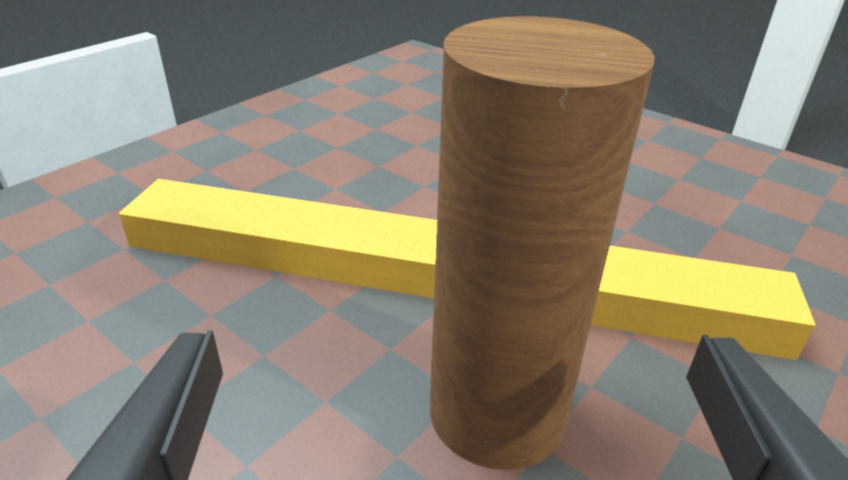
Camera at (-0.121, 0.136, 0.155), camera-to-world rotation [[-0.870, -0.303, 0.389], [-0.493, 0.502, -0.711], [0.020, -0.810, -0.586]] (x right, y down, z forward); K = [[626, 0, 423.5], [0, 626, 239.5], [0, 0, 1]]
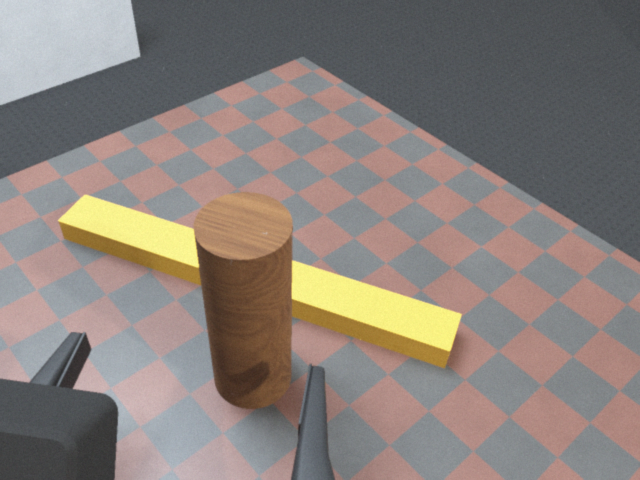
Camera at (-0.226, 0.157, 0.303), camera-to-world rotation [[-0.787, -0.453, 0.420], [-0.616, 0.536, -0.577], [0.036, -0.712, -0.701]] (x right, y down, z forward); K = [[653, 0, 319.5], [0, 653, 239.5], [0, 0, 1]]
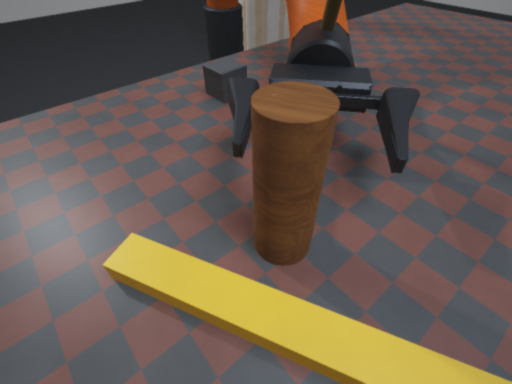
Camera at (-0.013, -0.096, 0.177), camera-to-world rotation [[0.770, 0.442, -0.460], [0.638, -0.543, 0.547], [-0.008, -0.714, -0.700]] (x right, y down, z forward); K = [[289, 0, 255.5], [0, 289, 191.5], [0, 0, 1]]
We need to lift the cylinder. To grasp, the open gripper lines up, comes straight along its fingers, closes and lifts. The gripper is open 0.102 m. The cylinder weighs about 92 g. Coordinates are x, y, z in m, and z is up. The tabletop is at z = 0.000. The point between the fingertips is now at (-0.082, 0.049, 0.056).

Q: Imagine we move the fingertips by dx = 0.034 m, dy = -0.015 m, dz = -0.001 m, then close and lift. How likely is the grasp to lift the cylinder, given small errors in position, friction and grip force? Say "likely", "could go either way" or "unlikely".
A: unlikely

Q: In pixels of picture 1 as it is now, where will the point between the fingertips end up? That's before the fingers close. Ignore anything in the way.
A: (365, 269)
